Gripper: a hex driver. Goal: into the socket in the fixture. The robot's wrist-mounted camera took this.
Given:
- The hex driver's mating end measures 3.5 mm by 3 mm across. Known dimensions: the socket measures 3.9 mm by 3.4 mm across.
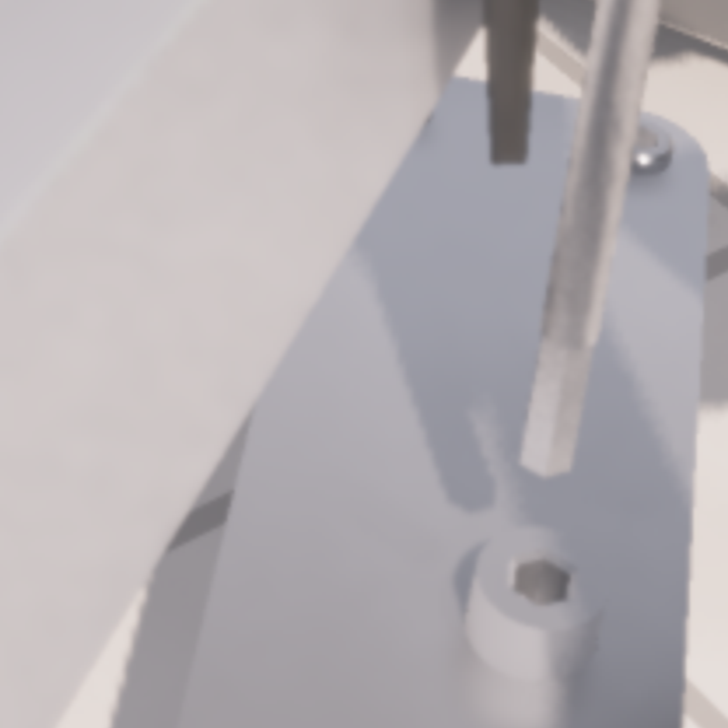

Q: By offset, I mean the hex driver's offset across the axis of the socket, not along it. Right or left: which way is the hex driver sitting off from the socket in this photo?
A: left
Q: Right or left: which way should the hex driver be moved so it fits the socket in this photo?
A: right
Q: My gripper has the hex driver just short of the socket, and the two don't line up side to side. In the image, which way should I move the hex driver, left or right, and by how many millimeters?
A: Right, 1.4 mm
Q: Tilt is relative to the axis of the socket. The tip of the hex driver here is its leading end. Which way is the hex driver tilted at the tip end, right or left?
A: Right
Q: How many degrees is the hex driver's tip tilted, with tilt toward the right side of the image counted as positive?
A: 2°
